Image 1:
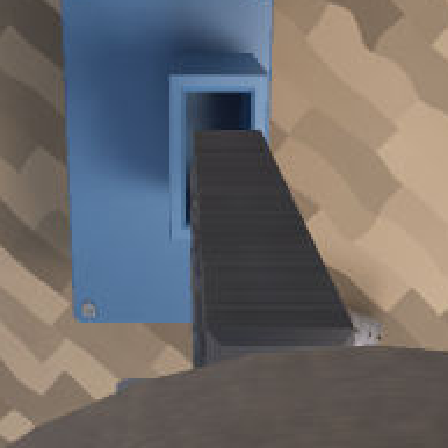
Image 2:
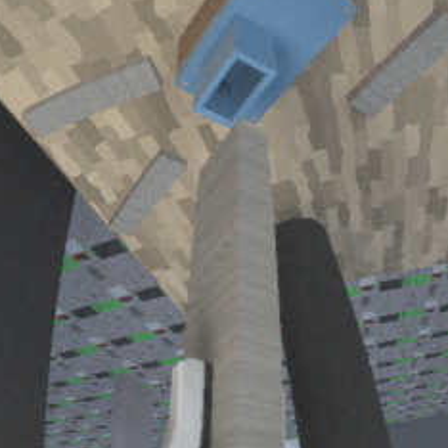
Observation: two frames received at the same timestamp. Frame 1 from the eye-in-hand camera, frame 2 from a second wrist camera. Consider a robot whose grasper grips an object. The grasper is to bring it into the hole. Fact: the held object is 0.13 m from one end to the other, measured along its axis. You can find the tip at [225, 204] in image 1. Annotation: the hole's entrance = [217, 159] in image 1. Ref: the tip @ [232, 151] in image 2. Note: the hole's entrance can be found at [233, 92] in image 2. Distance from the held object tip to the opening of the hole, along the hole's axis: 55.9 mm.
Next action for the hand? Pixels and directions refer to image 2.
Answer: It's lined up and straight, so slide it straight in.

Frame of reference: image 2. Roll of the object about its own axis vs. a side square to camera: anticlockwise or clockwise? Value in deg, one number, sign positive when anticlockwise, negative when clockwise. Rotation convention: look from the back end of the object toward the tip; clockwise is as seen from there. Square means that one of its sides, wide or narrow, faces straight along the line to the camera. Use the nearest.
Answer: -31
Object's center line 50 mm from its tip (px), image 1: [237, 267]
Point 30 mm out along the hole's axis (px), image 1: [221, 181]
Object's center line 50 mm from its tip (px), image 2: [230, 234]
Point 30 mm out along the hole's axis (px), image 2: [232, 120]
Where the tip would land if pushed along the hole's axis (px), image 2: [233, 92]
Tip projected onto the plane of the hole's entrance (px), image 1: [217, 159]
